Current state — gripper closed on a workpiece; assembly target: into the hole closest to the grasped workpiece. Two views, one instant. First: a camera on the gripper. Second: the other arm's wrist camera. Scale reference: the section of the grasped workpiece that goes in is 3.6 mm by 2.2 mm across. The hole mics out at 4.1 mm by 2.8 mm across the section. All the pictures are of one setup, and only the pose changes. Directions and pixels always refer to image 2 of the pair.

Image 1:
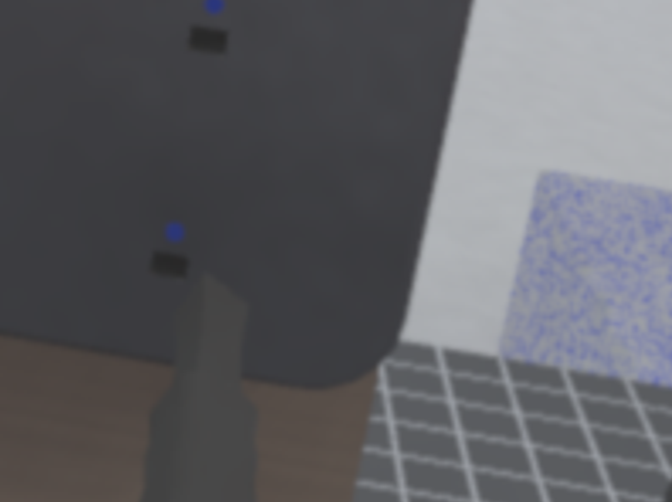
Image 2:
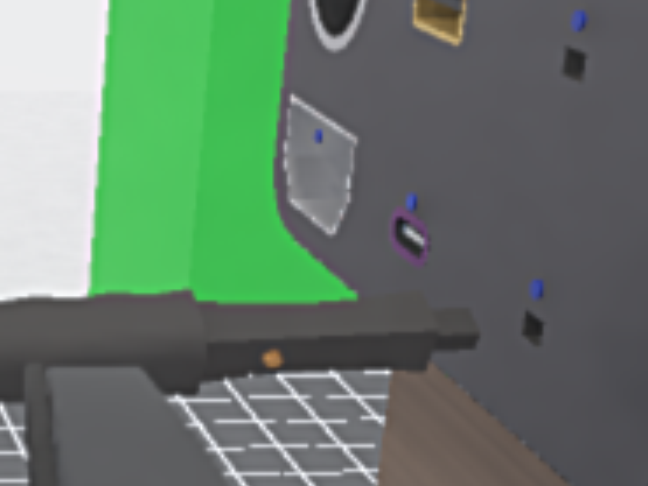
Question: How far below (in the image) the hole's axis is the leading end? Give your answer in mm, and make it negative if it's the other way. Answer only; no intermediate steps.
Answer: -0.1
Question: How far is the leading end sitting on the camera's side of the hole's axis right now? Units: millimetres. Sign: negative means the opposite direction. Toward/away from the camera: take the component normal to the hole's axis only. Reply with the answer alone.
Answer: 5.2
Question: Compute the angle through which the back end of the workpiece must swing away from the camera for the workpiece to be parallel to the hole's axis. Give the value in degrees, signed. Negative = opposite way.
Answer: -1
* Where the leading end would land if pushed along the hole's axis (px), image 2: [557, 327]

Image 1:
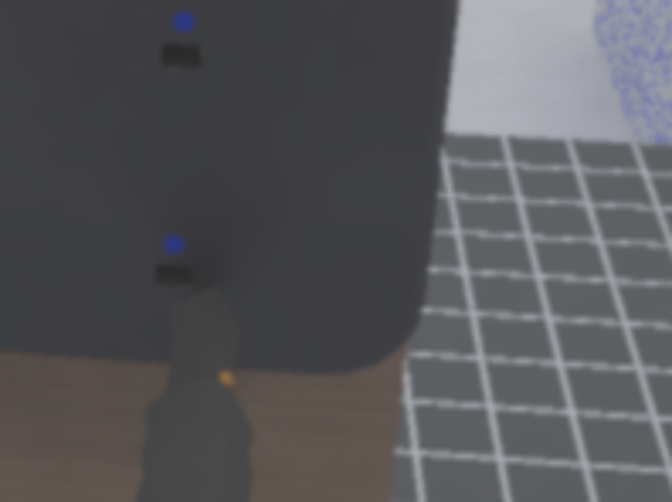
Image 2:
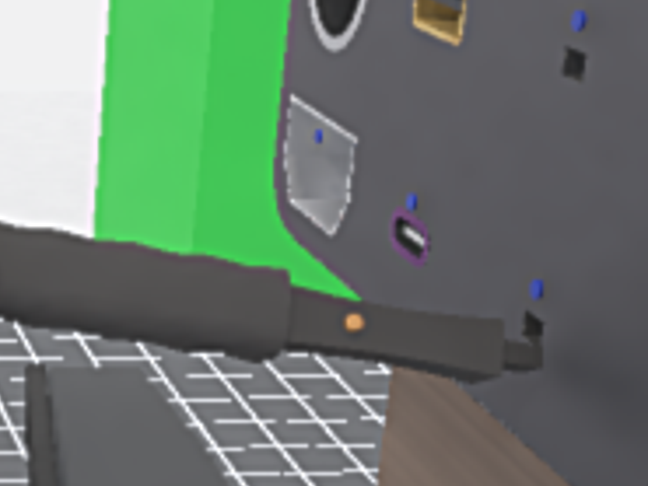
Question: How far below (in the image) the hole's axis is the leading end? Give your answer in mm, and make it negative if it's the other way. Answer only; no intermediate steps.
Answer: 3.1
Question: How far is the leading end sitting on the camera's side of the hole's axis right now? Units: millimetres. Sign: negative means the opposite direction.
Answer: 2.9
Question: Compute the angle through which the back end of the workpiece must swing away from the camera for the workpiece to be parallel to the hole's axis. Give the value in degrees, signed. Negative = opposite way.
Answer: 3
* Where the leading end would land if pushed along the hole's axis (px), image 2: [546, 359]

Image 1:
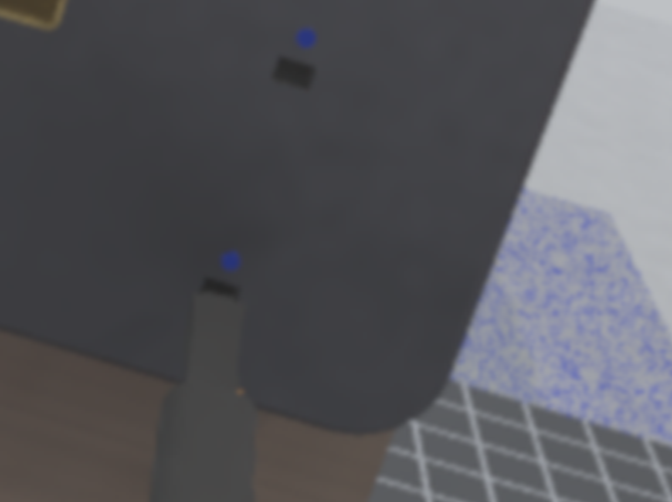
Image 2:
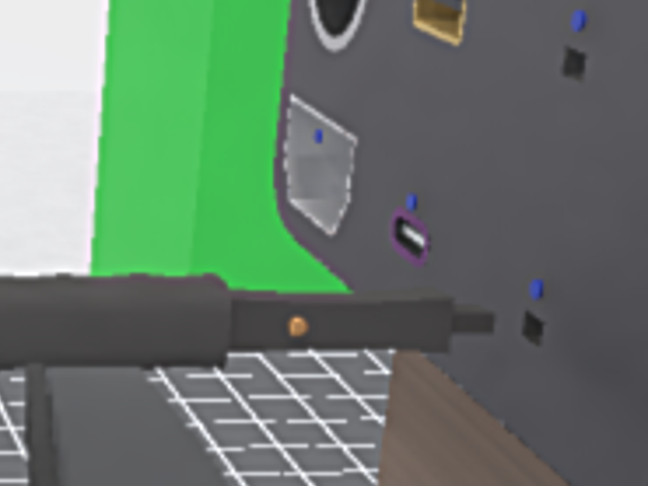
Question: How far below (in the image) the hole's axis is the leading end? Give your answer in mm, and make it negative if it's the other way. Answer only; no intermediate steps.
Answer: -1.0
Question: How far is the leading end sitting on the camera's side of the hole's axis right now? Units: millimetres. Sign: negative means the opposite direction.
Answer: -0.3
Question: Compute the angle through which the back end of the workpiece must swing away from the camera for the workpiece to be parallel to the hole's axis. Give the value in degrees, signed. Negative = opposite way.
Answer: -1
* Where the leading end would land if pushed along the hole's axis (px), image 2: [531, 318]

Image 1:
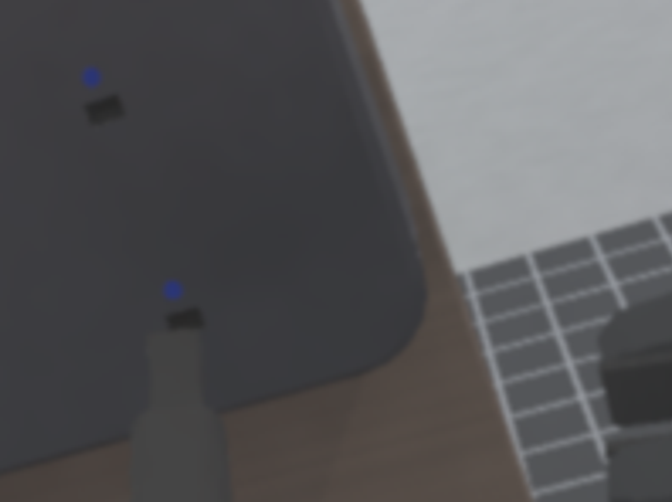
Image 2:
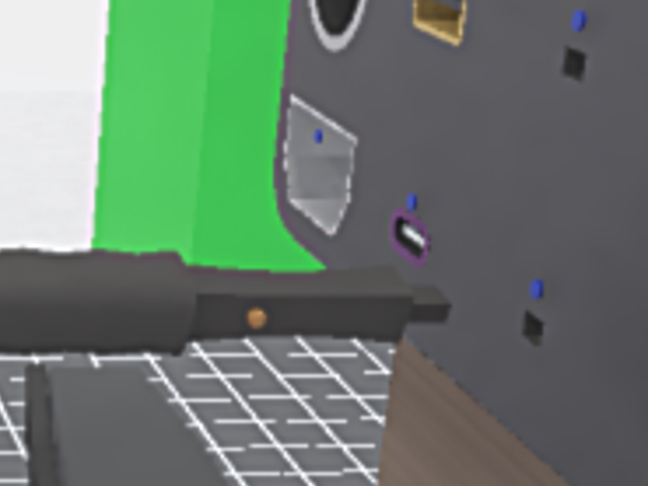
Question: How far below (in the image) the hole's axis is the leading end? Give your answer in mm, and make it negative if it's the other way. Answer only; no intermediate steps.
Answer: -2.6
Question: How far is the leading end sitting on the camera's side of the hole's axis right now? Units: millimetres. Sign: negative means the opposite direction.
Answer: 1.0
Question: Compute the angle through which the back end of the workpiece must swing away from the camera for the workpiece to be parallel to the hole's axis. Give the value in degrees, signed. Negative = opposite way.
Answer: 5
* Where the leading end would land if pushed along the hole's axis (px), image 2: [537, 303]
